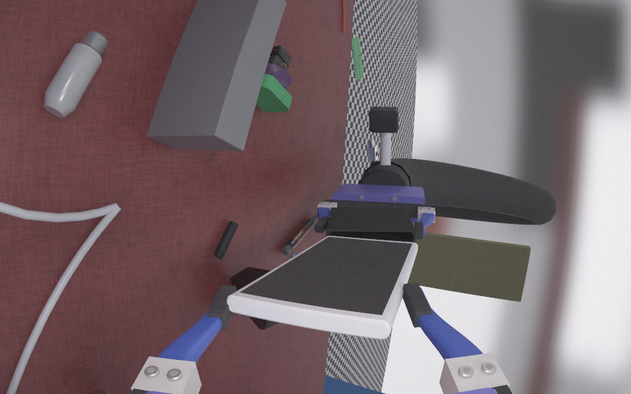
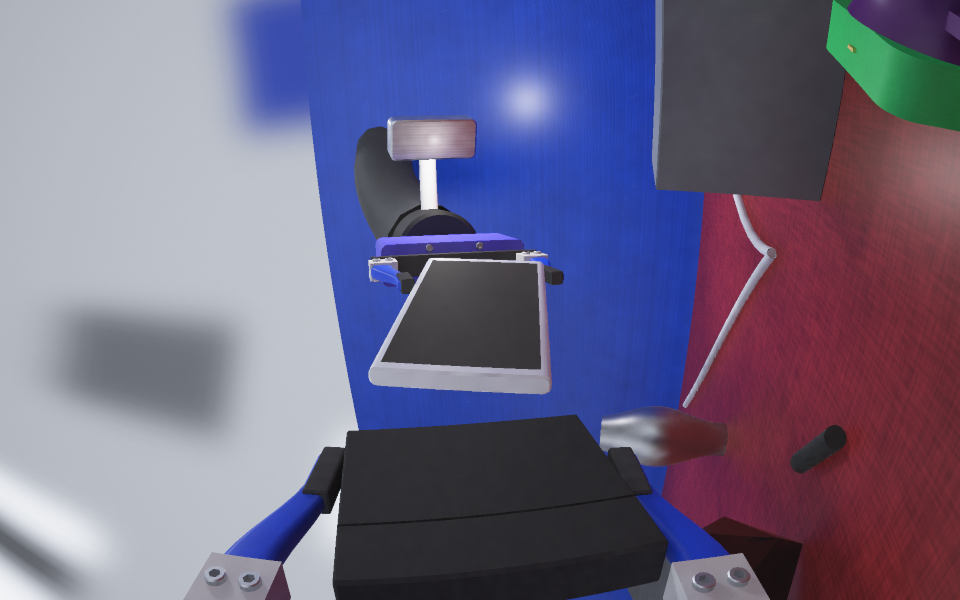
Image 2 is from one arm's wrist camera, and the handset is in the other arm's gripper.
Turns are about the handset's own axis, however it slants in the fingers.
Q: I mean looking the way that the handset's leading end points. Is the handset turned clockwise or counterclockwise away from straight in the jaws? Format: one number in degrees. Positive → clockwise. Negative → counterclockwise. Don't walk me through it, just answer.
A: 2

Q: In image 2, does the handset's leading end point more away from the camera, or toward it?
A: Toward

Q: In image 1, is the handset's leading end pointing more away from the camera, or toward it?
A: Away

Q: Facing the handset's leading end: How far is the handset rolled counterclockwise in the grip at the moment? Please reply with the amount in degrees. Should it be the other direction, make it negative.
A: 2

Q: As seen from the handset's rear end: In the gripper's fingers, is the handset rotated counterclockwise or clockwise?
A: Clockwise
